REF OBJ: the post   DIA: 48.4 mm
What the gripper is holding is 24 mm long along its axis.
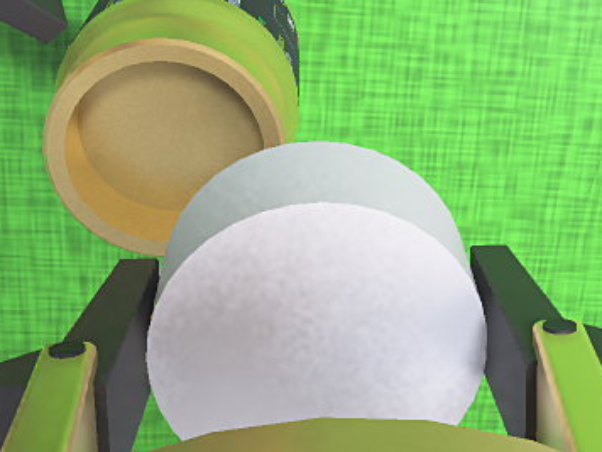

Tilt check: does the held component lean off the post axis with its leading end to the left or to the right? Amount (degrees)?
1 degree left

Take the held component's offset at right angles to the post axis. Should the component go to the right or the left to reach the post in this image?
The left

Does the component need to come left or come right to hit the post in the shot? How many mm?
Left, 30.6 mm

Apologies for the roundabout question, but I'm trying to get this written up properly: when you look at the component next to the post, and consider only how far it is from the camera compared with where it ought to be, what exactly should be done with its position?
Move it closer to the camera

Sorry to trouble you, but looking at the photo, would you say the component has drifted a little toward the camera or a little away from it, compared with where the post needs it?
away

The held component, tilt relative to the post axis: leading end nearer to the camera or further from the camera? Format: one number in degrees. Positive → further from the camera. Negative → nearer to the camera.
0
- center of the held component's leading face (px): (316, 279)
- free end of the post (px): (165, 154)
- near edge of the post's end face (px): (175, 45)
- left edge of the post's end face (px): (46, 140)
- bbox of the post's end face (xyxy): [46, 45, 280, 255]
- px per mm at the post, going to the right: 5.1
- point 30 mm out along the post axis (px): (146, 221)
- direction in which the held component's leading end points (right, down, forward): [-0.12, -0.37, 0.92]
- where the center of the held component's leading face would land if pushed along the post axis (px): (313, 188)
